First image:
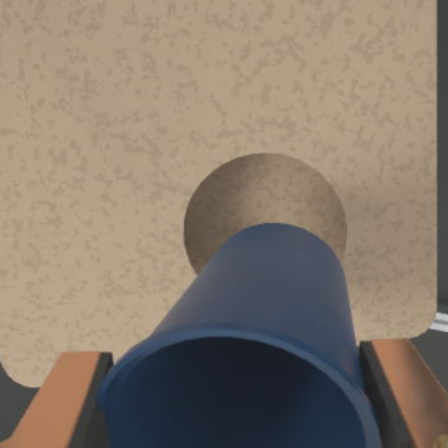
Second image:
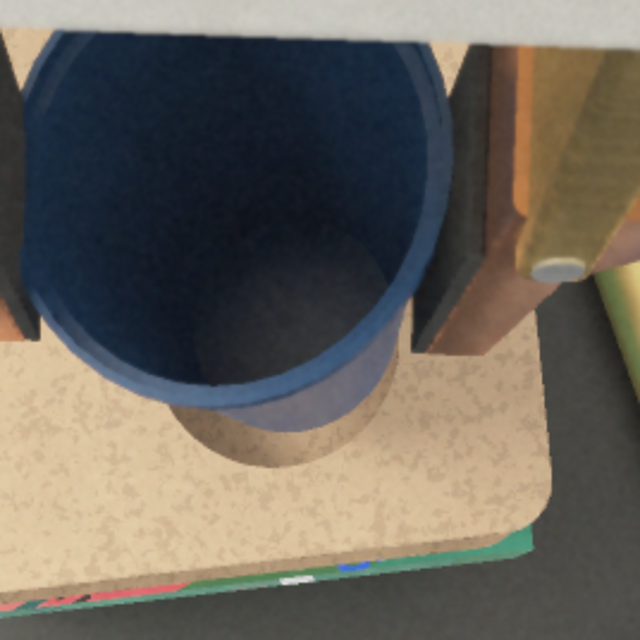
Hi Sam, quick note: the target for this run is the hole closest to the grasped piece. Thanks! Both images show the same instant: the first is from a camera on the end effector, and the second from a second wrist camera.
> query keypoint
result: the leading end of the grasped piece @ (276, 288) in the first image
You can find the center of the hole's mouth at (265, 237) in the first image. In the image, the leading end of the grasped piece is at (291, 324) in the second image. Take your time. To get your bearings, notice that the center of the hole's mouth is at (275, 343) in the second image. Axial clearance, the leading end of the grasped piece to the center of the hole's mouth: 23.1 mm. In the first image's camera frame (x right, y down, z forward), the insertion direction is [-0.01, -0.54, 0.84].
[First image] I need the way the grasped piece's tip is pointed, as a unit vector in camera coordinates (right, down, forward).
[0.14, -0.57, 0.81]
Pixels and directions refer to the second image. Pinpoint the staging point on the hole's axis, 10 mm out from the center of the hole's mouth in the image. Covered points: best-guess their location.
(274, 325)
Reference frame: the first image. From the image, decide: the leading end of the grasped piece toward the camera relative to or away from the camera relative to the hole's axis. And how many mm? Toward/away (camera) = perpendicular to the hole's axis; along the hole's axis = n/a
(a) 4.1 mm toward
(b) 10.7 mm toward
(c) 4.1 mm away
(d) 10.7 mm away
c
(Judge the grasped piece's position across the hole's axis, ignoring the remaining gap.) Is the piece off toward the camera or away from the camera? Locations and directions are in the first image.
away from the camera
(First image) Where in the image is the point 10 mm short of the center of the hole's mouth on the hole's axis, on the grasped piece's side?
(265, 251)
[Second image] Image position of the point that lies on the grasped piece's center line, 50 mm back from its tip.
(231, 198)
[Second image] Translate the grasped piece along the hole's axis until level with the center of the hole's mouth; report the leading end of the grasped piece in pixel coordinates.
(289, 366)
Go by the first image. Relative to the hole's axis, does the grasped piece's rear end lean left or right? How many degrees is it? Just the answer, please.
left, 8°
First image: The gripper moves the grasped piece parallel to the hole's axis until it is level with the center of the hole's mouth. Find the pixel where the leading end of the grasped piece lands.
(275, 251)
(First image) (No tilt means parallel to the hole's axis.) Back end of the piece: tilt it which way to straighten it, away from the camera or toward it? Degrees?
Toward the camera, 2°
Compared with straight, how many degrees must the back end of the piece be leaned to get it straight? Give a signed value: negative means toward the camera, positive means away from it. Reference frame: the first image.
-2°
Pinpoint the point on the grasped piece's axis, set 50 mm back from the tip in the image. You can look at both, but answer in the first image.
(241, 425)
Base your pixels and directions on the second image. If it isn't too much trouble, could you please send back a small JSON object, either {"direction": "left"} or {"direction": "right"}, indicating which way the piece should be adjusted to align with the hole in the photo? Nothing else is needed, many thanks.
{"direction": "left"}
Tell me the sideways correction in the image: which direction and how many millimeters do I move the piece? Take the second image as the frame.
Left, 2.7 mm
